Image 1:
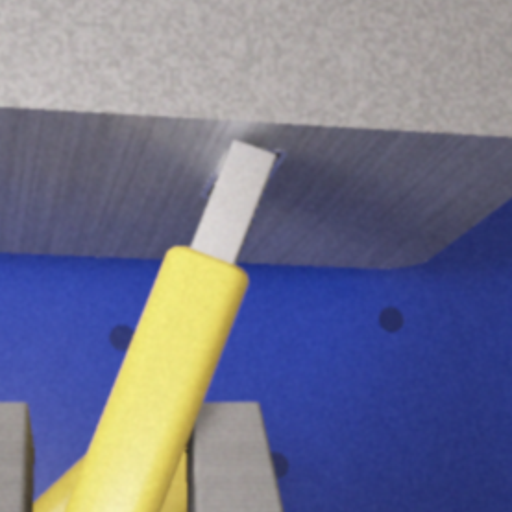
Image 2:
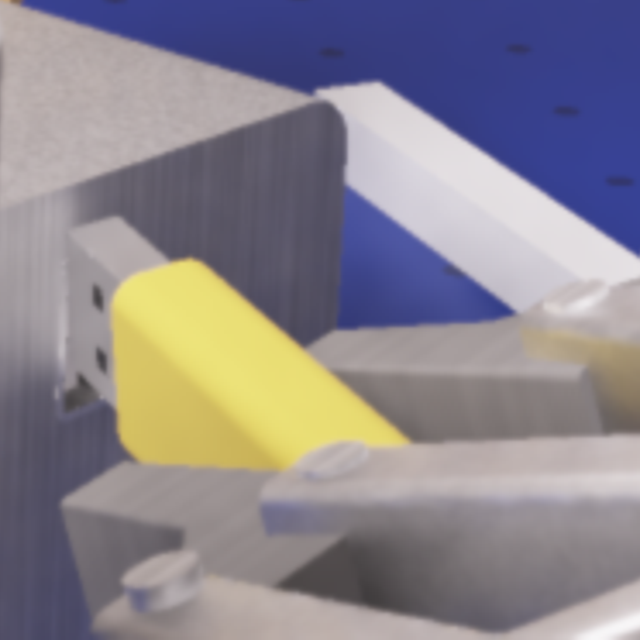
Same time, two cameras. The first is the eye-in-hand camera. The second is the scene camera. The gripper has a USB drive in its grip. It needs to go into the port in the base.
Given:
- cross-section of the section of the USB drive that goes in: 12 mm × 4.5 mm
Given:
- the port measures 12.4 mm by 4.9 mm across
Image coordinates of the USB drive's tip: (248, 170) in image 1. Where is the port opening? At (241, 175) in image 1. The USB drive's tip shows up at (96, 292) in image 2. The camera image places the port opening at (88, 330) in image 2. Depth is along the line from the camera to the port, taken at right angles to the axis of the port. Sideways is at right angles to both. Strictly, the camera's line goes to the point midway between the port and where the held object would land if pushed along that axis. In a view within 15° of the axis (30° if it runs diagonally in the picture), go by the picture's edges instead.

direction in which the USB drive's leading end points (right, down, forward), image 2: [-0.56, -0.21, 0.80]
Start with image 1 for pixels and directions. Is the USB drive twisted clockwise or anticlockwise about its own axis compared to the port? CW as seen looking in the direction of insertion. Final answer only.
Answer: anticlockwise
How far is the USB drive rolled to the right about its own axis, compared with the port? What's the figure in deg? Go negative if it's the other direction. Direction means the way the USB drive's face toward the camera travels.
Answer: -8
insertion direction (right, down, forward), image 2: [-0.82, -0.15, 0.55]
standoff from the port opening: 1 mm
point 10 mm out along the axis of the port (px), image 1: (243, 269)
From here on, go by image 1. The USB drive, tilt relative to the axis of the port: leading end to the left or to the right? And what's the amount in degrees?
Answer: right, 21°
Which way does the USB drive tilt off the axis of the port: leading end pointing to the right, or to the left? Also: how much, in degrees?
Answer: right, 21°
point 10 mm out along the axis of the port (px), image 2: (182, 366)
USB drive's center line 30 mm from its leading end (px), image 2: (273, 457)
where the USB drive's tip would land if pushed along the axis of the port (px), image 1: (247, 161)
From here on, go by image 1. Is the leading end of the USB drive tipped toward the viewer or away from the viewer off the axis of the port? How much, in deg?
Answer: away, 3°
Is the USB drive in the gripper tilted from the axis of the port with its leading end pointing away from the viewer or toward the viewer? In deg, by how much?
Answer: away, 3°
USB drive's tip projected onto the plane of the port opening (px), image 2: (87, 288)
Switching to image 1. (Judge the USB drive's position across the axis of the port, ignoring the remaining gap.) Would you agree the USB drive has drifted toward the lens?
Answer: Yes
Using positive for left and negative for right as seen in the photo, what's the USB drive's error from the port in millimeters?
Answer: -1 mm
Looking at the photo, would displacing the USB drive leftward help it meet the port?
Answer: Yes
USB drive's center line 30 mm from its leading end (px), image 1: (140, 445)
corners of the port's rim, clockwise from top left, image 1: (233, 149), (282, 152), (249, 198), (205, 196)
